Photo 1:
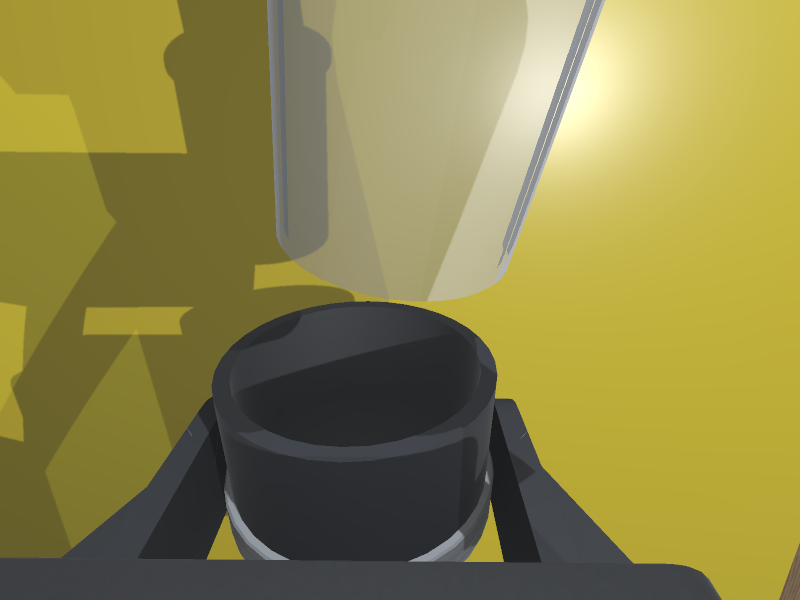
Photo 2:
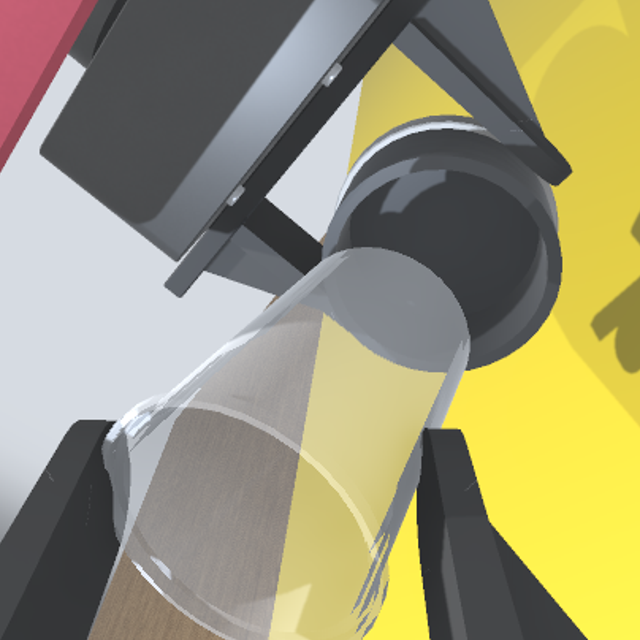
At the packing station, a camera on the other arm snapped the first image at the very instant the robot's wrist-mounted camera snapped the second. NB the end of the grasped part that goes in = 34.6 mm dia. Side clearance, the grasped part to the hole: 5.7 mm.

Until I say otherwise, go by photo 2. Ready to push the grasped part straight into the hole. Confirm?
No. Swing the grasped part's rear end 13° to the right, pivoting on its tip. Shift the grasped part 9.6 mm to the right. Then push it straight in.
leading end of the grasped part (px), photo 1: (395, 234)
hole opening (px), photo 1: (357, 359)
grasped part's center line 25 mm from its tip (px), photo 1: (424, 46)
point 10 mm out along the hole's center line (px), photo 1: (356, 312)
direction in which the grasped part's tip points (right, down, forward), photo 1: [-0.15, 0.81, 0.57]
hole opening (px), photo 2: (438, 272)
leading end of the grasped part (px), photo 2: (378, 332)
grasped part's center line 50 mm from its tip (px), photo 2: (251, 508)
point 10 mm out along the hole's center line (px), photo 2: (435, 292)
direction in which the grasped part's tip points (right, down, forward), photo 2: [0.40, -0.42, 0.82]
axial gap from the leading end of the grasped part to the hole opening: 26.7 mm
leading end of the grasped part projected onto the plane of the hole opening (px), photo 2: (393, 273)
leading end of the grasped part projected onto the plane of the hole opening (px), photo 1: (394, 380)
